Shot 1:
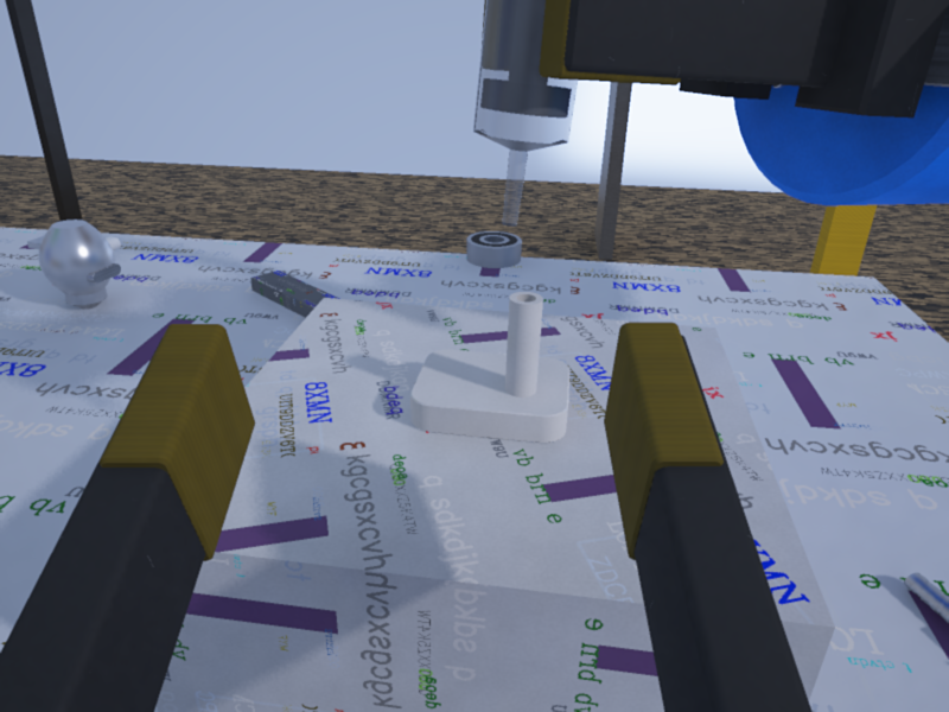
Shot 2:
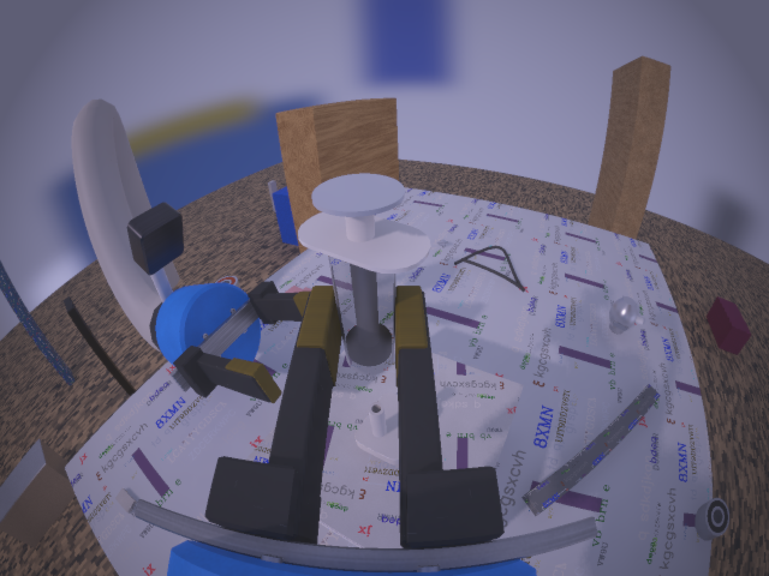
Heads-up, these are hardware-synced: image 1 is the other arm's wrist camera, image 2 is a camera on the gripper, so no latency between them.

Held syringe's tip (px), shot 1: (509, 224)
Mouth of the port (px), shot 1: (526, 297)
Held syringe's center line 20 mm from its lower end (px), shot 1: (520, 137)
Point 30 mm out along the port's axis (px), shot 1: (533, 179)
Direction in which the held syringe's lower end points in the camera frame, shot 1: [-0.11, 0.92, 0.38]
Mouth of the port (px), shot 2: (376, 408)
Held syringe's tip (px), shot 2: (372, 377)
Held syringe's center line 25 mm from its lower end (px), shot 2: (369, 348)
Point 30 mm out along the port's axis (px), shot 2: (371, 374)
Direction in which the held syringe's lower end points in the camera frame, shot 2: [0.01, 0.71, 0.70]
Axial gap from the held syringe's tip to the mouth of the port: 19.8 mm
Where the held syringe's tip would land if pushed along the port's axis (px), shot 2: (375, 399)
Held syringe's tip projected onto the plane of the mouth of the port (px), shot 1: (505, 301)
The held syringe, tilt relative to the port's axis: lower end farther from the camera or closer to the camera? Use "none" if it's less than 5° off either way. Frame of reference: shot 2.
Farther
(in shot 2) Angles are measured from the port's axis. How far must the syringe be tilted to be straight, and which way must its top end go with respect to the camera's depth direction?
6 degrees, top end away from the camera
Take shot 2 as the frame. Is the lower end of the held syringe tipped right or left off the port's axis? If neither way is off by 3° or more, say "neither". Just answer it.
neither
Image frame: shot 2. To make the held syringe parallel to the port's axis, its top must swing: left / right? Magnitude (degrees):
1° left
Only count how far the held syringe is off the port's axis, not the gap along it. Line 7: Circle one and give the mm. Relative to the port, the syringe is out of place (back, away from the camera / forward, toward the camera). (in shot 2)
Back, away from the camera, 6.0 mm
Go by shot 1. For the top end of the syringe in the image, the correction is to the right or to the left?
left
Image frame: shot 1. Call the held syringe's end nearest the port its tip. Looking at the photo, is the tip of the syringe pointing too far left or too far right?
It's pointing too far left.
